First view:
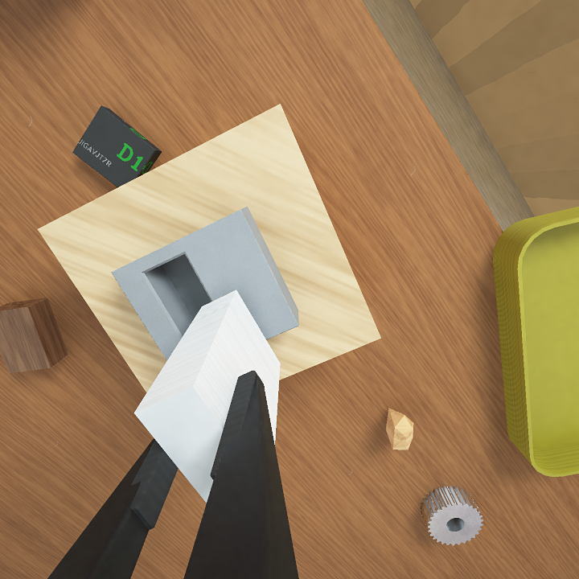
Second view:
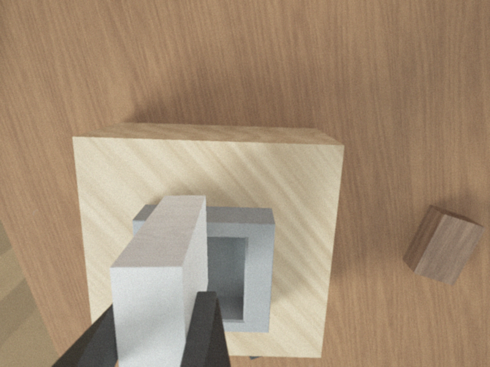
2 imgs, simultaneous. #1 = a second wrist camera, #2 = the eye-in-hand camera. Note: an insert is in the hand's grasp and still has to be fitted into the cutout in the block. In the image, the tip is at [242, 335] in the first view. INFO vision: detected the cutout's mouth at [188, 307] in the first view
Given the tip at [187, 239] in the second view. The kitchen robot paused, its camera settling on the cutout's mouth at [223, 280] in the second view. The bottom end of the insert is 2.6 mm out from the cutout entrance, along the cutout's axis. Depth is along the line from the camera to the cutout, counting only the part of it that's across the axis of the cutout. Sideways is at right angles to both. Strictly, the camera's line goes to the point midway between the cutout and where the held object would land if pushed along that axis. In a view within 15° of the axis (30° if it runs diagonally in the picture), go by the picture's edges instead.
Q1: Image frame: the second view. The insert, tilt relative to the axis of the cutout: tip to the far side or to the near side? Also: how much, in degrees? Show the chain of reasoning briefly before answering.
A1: If it were straight, the insert would be seen about 27° from end-on
It's seen about 23° from end-on
Its rear end leans 27 - 23 = 4° to the near side, so its tip points to the far side
=> 4 degrees to the far side
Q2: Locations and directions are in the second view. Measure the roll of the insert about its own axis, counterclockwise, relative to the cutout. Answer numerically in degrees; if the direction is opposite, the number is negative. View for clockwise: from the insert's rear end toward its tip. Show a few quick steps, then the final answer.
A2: Across its tip, its midline runs from [167, 240] to [206, 239]
Matched to the cutout, that would run from [167, 239] to [206, 240]
So it's rolled about 2° counterclockwise
=> 2
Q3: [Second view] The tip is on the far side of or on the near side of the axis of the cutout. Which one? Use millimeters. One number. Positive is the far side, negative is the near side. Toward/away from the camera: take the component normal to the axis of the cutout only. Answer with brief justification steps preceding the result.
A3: The second view: tip at [187, 239], cutout at [223, 280]
The first view: tip at [242, 335], cutout at [188, 307]
Let g be the gap along the axis, d the offset away from the second view's camera, and s the offset to the right in the second view
s ≈ -20.5 mm
In the second view it looks -16.1 mm out along the axis: 0.53 g + 0.85 d + 0.1 s = -16.1
In the first view it looks -4.5 mm out along the axis: 0.44 g - 0.51 d + 0.74 s = -4.5
Solving: g = 3.0 mm, d = -18.4 mm
=> -18.4
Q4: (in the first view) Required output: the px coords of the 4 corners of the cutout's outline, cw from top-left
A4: [143, 273], [184, 254], [231, 339], [193, 355]
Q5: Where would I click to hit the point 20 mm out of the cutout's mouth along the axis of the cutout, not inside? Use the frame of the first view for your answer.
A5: [174, 324]
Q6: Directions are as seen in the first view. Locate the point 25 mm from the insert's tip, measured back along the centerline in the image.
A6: [233, 366]
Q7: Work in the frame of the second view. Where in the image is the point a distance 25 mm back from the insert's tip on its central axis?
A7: [178, 264]
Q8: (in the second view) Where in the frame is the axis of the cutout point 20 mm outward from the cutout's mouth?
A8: [220, 306]
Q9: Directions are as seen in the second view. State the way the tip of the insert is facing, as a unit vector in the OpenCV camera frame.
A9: [-0.03, -0.22, 0.97]
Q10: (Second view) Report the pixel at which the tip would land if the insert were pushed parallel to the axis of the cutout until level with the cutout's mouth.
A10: [188, 237]
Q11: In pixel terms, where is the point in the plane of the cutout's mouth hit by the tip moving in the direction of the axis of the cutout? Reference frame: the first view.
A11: [243, 333]
